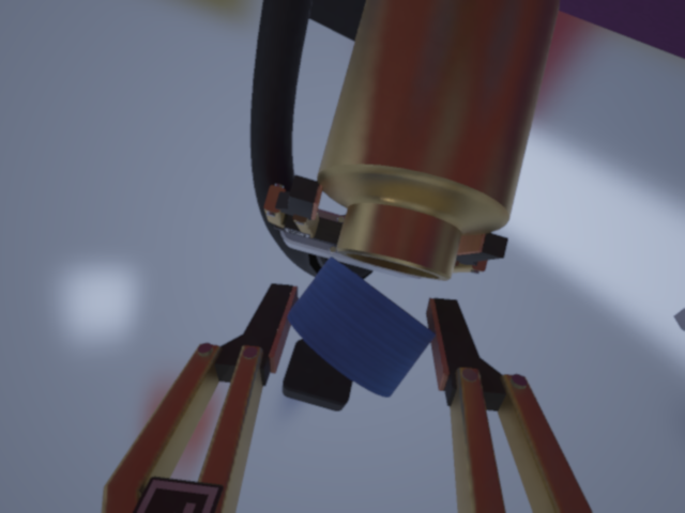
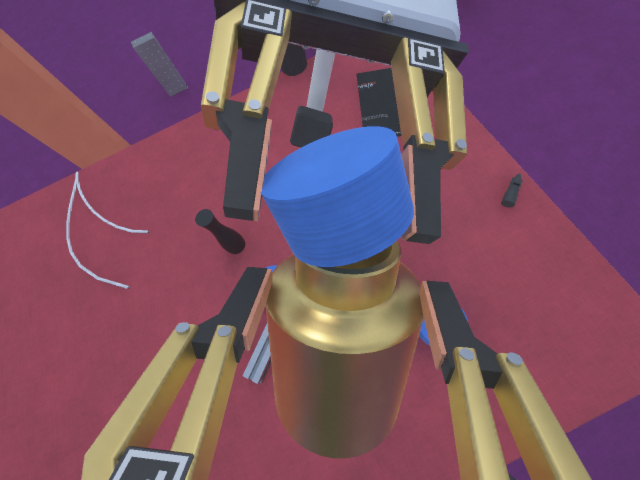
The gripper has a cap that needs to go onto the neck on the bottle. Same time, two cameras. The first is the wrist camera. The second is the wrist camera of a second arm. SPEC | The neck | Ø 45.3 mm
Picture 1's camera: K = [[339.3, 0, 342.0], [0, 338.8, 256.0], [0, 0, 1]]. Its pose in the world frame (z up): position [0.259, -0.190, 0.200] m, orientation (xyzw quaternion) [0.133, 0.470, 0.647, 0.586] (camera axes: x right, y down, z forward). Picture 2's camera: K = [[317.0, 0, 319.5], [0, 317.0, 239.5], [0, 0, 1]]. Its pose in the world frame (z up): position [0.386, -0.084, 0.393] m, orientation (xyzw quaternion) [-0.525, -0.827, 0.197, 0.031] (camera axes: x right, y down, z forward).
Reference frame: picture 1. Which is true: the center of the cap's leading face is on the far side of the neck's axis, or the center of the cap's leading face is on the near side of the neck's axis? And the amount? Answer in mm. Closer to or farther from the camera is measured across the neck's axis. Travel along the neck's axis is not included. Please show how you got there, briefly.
Picture 1: leading end at [381, 294], neck at [391, 266]
Picture 2: leading end at [349, 223], neck at [347, 242]
Let g be the gap along the axis, d the offset away from picture 1's camera, and s the offset to the right in picture 1
s ≈ -0.9 mm
In picture 1 it looks 11.7 mm out along the axis: 1.0 g + 0.08 d = 11.7
In picture 2 it looks 7.8 mm out along the axis: 0.84 g - 0.52 d + 0.14 s = 7.8
Solving: g = 11.4 mm, d = 3.2 mm
Answer: 3.2 mm to the far side

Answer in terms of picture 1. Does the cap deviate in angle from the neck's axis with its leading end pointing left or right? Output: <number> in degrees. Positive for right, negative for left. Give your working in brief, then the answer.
Leading end at [381, 294]
20 mm back along its center line: [351, 334]
If it were straight, that would be at [369, 343]
The difference has a component of 19.1 px left
At about 2.55 px/mm, that's 19.1 / 2.55 = 7.5 mm
Its tail end leans asin(7.5 / 20) = 22° that way, so its leading end points right
Answer: 22
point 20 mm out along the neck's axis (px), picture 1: [378, 316]
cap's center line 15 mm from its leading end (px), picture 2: [337, 191]
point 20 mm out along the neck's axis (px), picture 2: [351, 200]
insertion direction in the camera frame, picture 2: [-0.02, 0.84, 0.54]
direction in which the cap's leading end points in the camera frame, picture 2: [0.36, 0.77, 0.53]
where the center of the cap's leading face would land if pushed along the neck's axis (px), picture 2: [347, 247]
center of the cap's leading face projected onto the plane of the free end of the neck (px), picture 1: [389, 266]
